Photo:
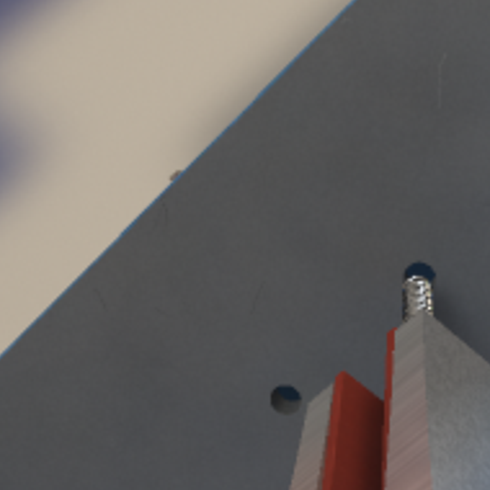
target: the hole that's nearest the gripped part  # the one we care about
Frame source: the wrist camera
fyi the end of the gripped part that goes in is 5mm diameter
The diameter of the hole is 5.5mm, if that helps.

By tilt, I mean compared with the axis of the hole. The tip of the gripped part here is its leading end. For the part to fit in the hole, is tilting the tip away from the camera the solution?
Yes

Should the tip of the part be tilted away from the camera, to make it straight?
Yes

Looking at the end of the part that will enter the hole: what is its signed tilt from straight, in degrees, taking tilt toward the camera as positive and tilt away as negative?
12°

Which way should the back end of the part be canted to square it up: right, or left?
It should be canted left.

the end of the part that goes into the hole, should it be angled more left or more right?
right

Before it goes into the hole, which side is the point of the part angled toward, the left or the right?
It's angled toward the left.
